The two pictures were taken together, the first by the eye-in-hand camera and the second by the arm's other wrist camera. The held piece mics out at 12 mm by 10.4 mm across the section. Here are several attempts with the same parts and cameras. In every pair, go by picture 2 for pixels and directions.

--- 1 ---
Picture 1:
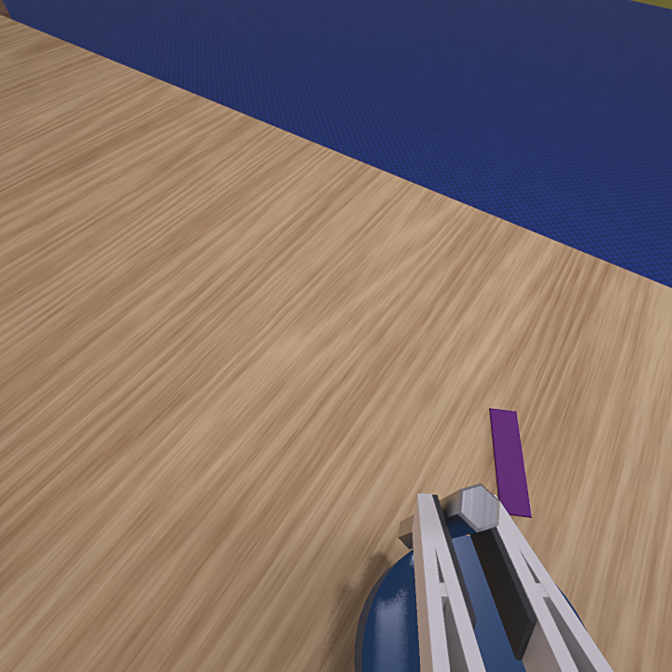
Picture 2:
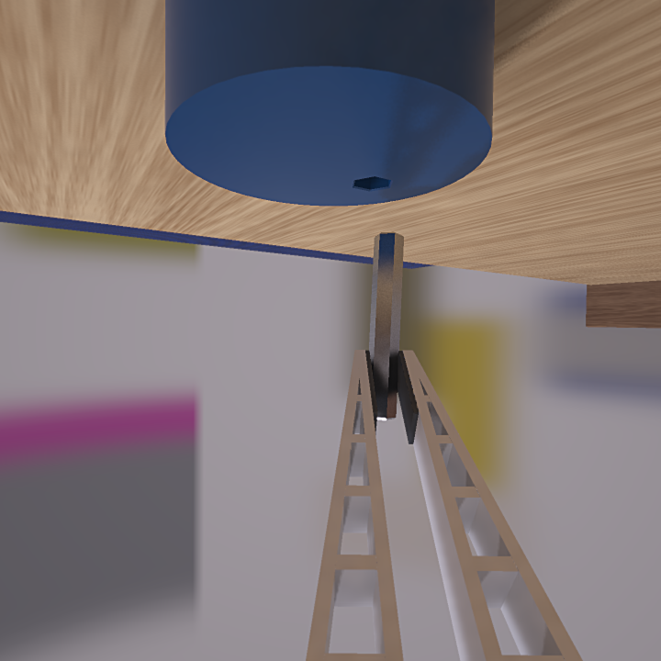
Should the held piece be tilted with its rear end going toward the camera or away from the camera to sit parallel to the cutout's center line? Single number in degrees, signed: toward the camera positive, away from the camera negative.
-5

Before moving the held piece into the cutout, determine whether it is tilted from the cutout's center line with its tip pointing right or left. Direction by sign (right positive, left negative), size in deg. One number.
2

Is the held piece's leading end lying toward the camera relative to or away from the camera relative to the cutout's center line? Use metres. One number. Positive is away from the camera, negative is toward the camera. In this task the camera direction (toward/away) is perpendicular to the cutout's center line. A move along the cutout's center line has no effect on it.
0.0260

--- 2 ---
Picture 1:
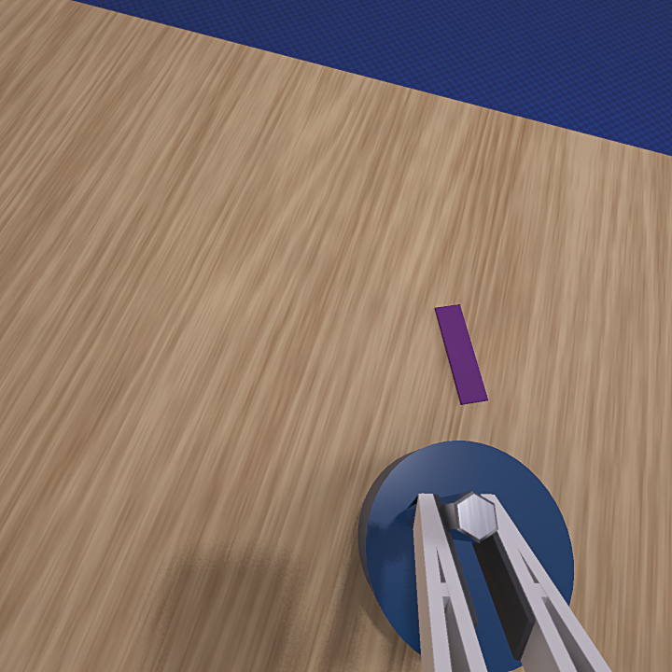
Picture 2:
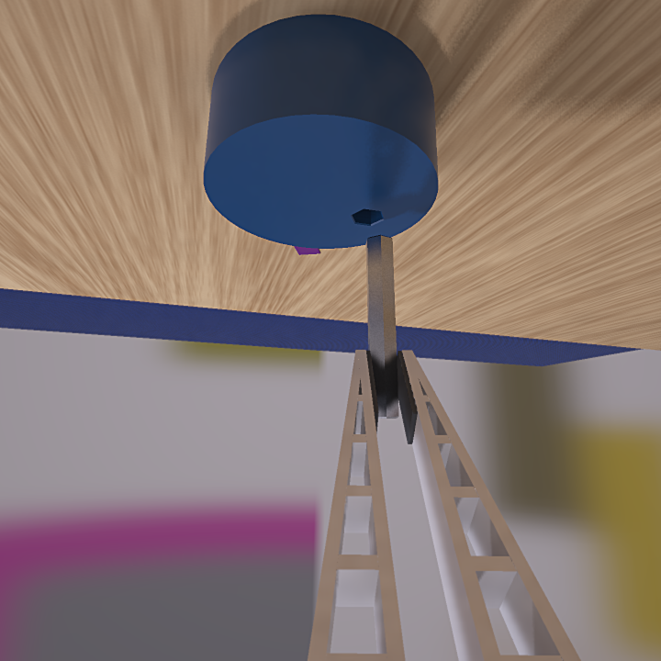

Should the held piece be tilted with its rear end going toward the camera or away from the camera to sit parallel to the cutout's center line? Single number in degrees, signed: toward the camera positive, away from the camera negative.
4

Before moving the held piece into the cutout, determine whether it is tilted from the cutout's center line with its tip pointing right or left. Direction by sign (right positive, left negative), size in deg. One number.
-1

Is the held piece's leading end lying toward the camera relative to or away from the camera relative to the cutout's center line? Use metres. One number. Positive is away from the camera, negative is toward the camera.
-0.0008

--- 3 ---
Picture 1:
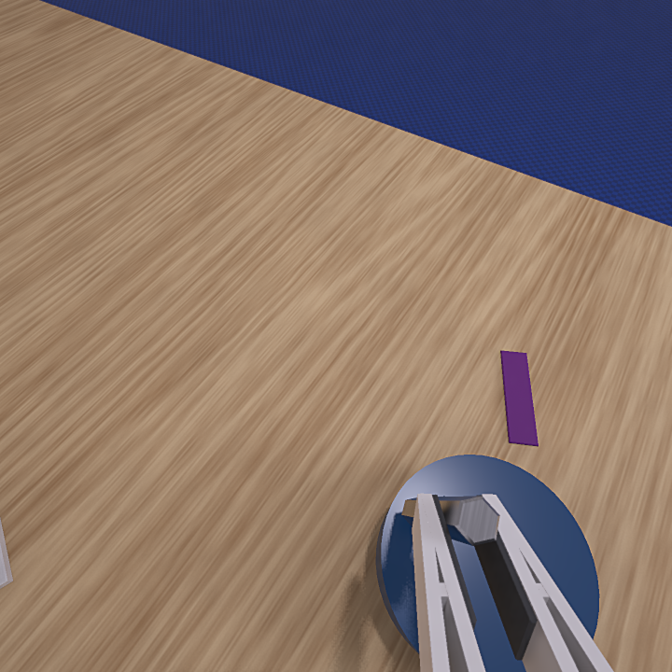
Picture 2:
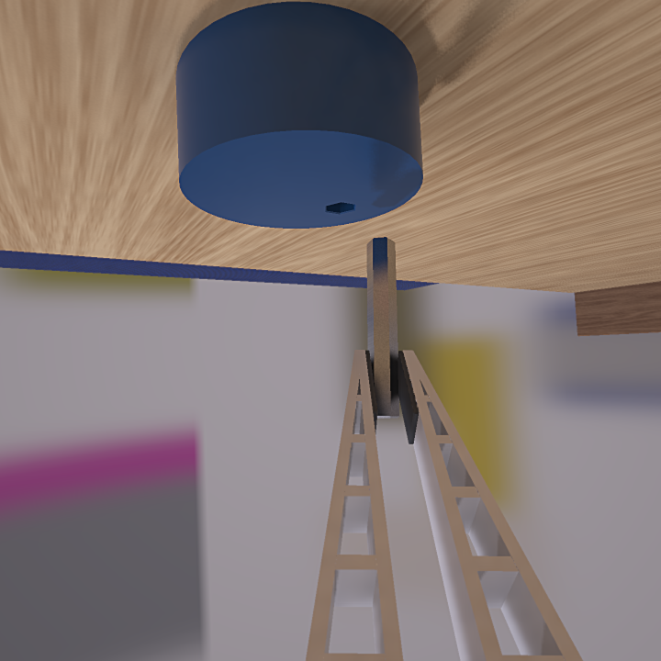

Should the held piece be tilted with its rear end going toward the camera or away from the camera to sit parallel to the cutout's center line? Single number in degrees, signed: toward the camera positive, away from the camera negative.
-10

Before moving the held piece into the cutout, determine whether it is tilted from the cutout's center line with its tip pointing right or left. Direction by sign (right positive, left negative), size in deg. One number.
2

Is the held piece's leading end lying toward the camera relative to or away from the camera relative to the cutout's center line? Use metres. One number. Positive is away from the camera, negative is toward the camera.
0.0000

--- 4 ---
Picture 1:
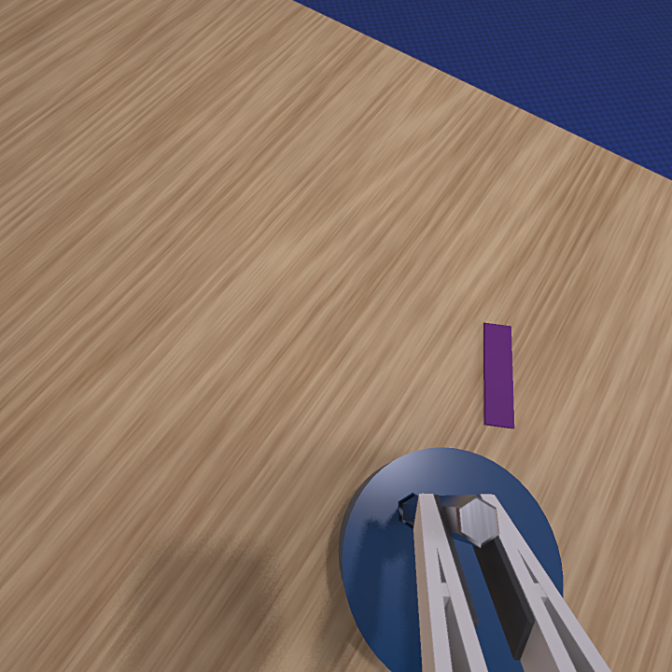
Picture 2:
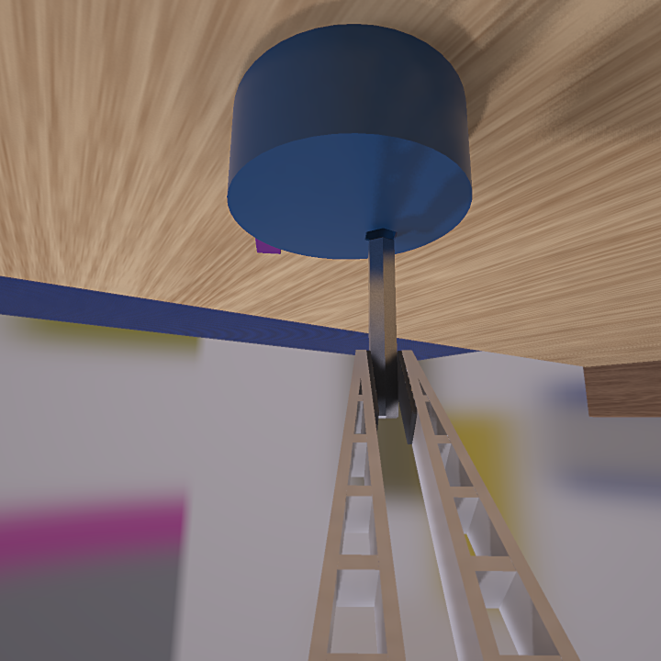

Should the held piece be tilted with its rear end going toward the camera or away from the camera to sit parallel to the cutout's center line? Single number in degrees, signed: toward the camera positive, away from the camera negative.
0

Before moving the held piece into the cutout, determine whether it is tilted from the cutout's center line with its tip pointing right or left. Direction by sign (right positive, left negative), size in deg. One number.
0

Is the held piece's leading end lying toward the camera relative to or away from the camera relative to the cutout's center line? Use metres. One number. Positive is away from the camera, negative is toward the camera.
0.0000

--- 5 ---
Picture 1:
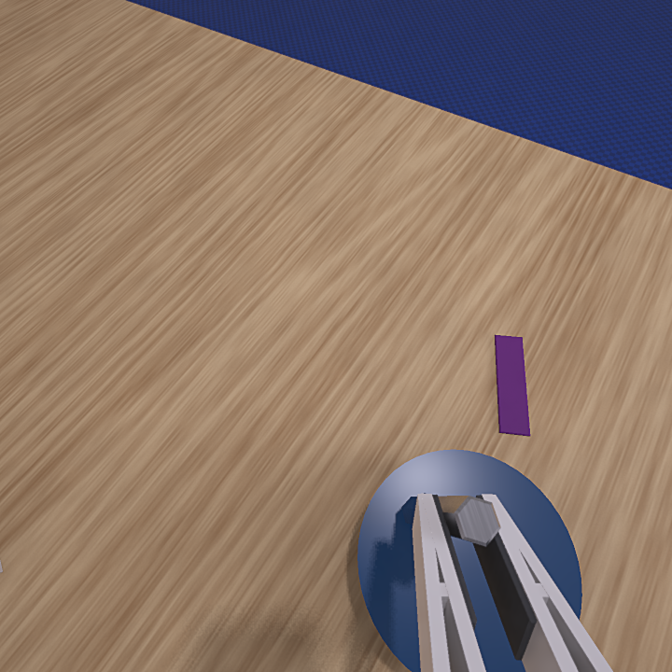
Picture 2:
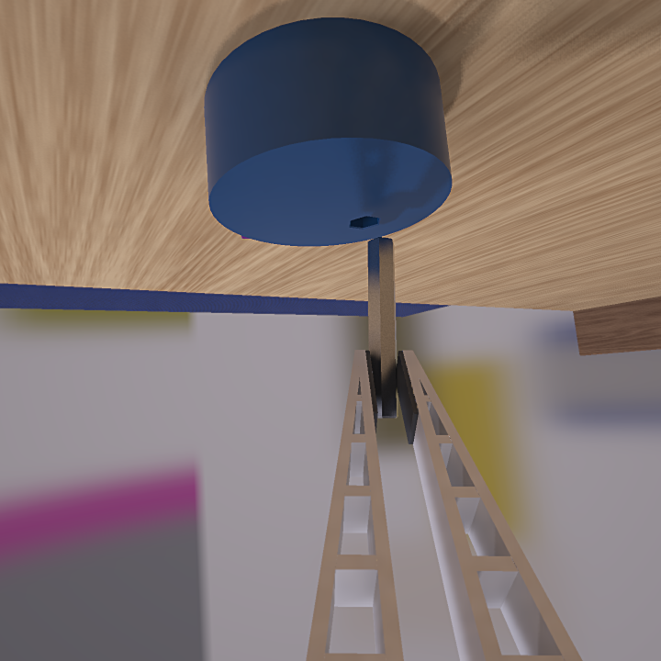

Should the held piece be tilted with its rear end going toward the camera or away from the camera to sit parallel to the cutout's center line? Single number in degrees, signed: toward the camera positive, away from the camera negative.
-6

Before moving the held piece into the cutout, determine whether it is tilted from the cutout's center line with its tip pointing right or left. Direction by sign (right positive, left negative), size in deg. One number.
4
